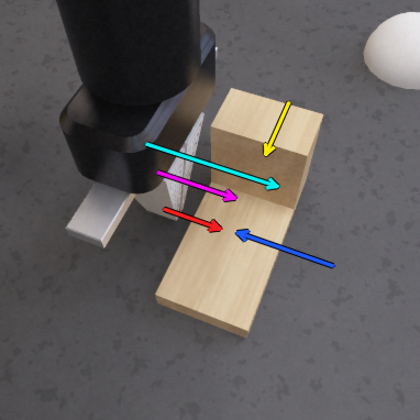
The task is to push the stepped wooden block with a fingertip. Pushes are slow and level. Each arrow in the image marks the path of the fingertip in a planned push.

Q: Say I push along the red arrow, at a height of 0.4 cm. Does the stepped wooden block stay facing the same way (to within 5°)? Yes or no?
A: No
